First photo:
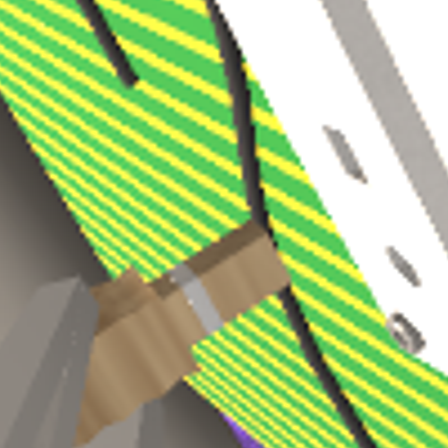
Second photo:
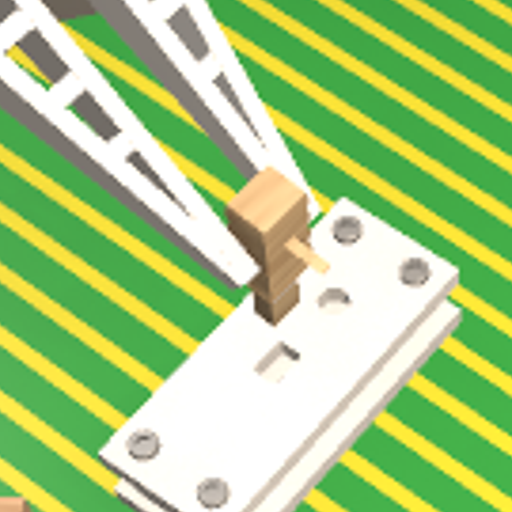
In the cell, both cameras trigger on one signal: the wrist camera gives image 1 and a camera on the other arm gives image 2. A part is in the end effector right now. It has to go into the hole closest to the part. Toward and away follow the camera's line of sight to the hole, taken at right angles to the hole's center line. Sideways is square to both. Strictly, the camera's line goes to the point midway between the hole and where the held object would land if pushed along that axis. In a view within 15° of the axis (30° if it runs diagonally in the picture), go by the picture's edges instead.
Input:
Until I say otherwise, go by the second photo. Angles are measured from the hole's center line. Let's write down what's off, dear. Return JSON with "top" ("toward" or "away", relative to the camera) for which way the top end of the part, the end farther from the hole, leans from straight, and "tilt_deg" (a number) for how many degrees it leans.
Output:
{"top": "toward", "tilt_deg": 5}
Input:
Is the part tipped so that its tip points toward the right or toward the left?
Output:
Its tip points toward the left.
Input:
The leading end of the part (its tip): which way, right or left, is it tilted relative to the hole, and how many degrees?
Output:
Left, 3°
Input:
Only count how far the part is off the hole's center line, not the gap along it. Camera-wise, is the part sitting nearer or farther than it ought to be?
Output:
farther
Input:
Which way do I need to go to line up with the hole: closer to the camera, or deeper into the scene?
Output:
Closer to the camera.
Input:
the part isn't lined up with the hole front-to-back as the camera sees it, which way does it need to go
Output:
forward, toward the camera
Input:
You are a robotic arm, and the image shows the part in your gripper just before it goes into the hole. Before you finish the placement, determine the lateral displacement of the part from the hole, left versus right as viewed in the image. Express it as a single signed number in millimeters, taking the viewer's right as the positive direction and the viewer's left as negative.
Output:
+2.0 mm
